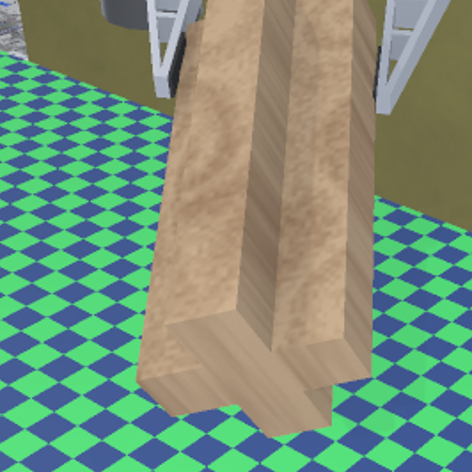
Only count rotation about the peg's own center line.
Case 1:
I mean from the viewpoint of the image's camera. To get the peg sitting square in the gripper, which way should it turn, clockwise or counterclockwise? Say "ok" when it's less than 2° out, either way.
clockwise

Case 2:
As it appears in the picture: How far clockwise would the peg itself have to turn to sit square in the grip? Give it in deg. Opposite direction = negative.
+22

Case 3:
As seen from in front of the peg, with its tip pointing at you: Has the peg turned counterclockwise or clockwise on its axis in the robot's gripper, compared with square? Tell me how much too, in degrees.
counterclockwise, 22°

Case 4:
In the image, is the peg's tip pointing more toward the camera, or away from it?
toward
